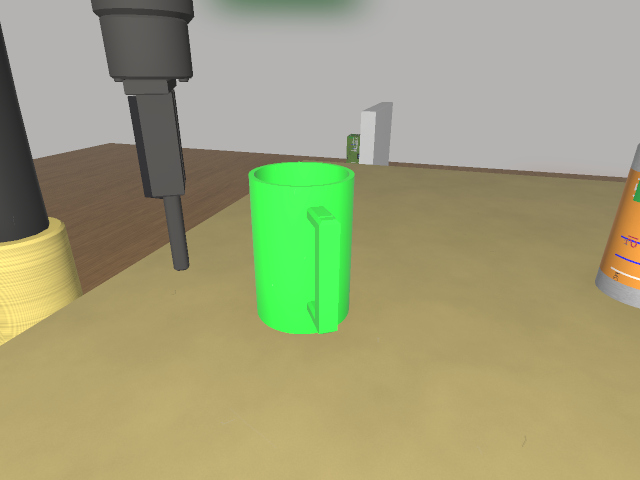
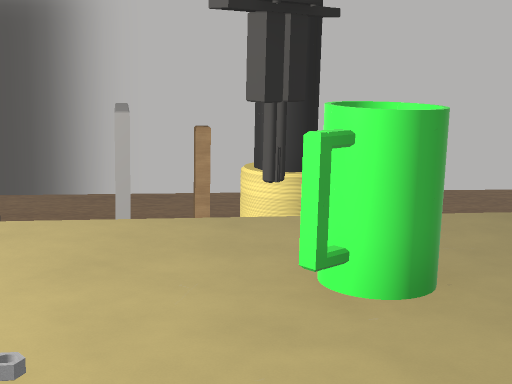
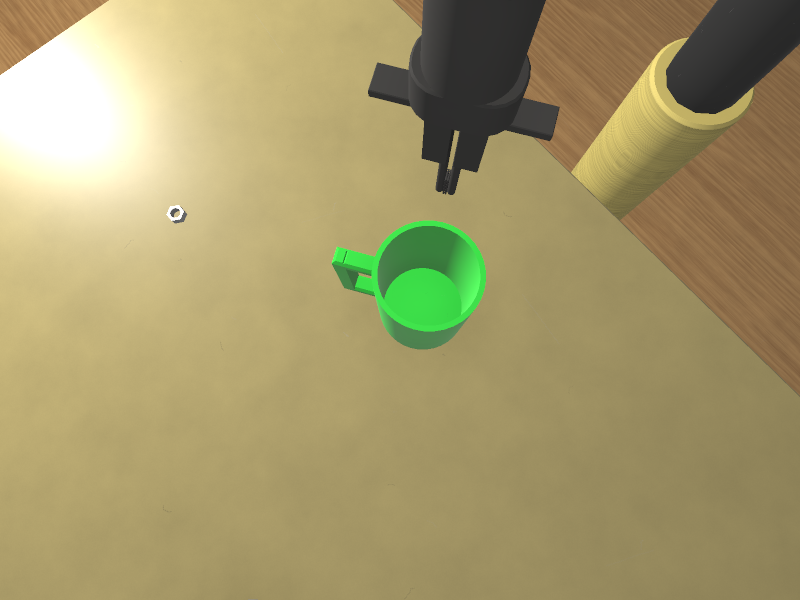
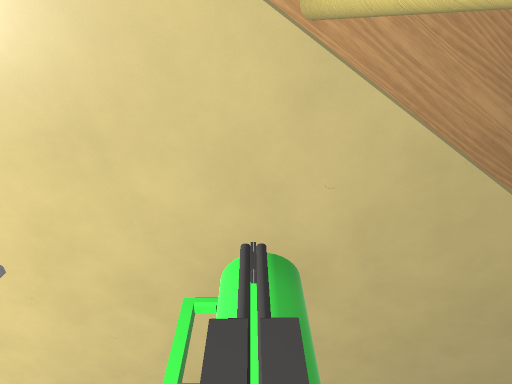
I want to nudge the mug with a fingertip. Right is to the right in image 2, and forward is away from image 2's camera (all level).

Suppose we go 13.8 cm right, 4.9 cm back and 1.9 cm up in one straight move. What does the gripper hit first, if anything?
The mug
